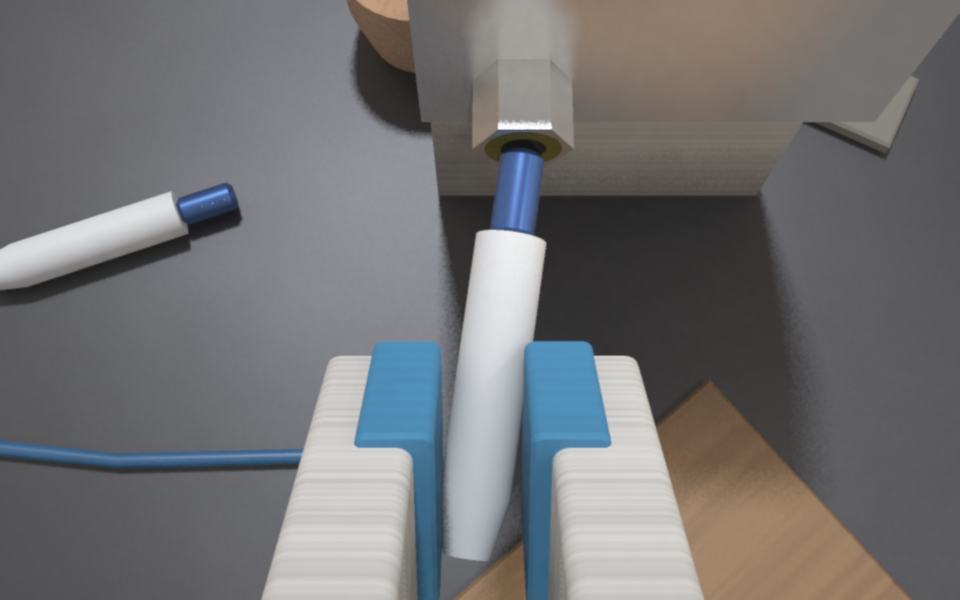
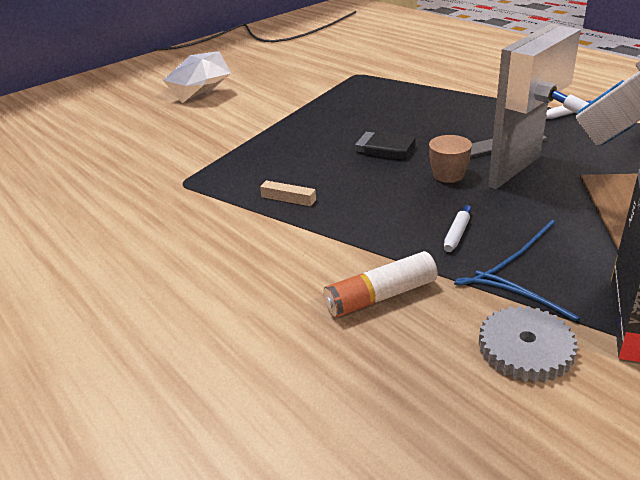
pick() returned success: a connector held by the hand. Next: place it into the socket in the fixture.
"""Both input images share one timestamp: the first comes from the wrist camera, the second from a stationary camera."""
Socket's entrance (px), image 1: [523, 148]
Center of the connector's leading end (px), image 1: [523, 152]
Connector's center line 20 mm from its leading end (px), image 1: [501, 311]
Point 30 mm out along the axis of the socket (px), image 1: [526, 385]
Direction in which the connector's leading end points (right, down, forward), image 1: [0.14, -0.98, 0.14]
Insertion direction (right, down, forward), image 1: [0.00, -0.96, 0.29]
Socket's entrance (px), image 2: [552, 93]
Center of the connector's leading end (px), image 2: [553, 93]
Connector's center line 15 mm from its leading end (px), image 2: [573, 103]
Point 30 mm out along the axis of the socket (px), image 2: [598, 104]
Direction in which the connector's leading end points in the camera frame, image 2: [-0.61, -0.54, 0.58]
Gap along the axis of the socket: 0.5 mm
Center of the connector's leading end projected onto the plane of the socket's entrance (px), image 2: [552, 93]
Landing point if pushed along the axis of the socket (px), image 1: [523, 148]
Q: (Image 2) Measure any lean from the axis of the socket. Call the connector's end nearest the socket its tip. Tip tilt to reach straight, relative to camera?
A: 4° toward the camera.
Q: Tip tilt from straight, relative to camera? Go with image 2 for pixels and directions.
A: 4° away from the camera.
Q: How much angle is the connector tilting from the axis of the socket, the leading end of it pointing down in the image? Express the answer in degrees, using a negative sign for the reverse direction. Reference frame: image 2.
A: -11
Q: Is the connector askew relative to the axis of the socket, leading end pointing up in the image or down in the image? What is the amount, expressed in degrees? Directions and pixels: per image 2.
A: 11° up
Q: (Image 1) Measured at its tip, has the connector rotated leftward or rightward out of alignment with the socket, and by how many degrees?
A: Rightward, 8°
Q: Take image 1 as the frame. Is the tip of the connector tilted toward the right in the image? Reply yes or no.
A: yes
